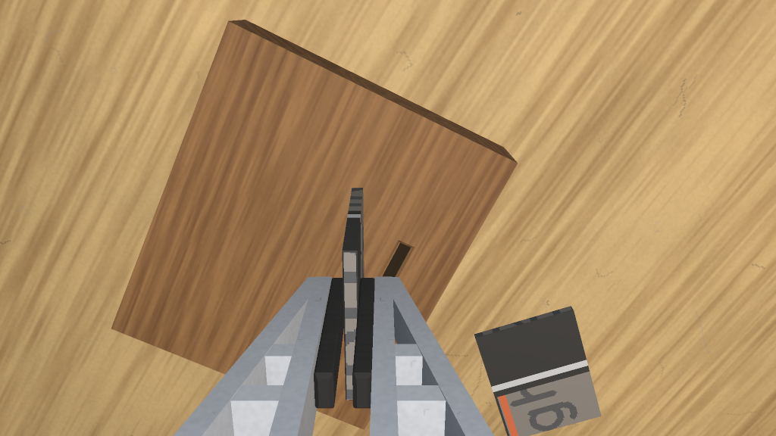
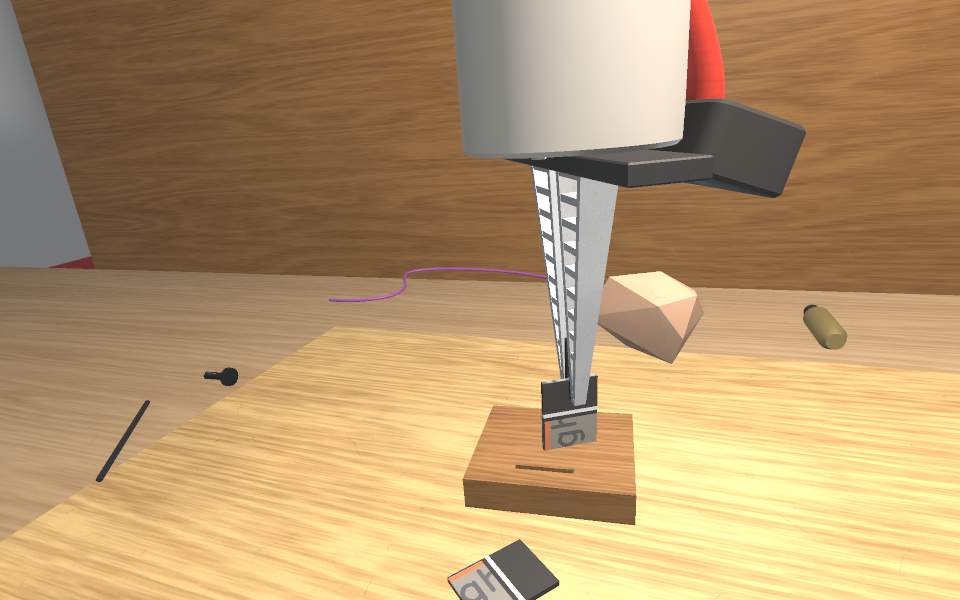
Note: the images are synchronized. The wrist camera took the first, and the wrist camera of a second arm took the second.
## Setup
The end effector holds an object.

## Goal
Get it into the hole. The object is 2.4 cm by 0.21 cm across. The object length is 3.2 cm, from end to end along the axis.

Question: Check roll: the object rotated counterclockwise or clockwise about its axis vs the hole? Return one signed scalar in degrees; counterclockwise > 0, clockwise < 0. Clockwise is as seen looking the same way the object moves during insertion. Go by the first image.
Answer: +26

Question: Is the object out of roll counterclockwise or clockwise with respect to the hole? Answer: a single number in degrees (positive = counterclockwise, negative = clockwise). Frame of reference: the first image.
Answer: +26

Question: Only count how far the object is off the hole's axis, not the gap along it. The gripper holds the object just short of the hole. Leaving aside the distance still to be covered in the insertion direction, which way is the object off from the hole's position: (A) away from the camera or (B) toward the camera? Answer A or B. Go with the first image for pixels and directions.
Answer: B

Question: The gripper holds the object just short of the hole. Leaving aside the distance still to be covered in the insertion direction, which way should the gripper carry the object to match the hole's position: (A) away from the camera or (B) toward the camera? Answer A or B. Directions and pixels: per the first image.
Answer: A
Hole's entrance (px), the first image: [379, 294]
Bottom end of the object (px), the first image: [358, 247]
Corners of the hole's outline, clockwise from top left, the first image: [399, 243], [411, 248], [359, 342], [348, 338]
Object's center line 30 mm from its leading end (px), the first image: [351, 322]
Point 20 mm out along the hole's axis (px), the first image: [378, 345]
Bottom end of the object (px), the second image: [569, 444]
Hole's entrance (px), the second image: [543, 468]
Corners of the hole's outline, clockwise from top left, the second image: [515, 463], [573, 468], [572, 472], [514, 467]
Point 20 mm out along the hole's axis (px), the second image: [542, 427]
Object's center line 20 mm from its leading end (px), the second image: [569, 404]
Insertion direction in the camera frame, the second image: [0.07, 0.94, 0.32]
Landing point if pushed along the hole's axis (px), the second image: [569, 456]
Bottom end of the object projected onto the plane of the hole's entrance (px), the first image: [359, 235]

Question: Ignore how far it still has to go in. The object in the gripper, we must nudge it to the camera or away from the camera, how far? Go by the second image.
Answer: To the camera, 8.0 mm.

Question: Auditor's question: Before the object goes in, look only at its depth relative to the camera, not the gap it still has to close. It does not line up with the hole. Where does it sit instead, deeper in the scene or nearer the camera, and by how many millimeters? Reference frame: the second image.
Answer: Deeper in the scene, 8.0 mm
